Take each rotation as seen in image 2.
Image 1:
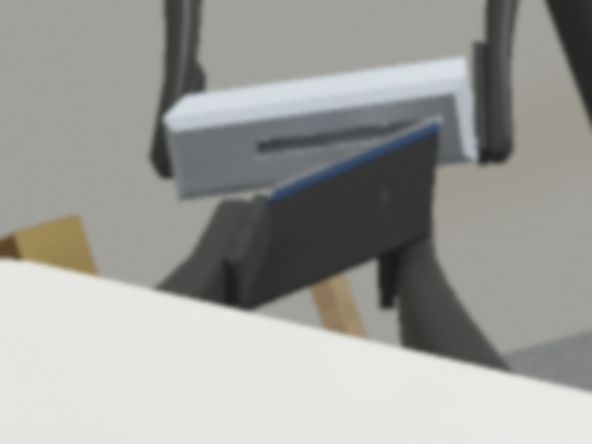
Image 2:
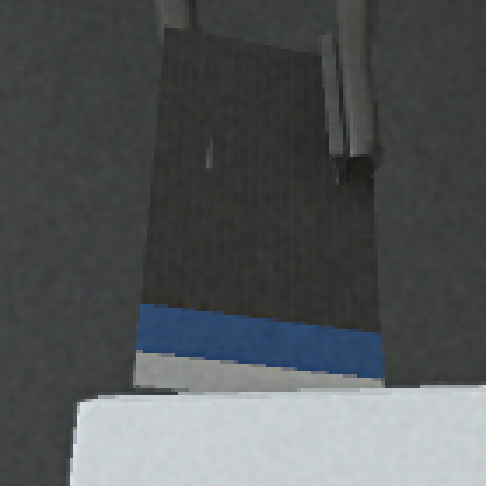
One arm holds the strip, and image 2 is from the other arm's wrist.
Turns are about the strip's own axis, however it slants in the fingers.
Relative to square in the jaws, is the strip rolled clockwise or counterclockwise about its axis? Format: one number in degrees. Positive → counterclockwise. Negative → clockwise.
-23
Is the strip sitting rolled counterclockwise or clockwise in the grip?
Clockwise
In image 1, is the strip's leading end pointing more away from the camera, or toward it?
Away
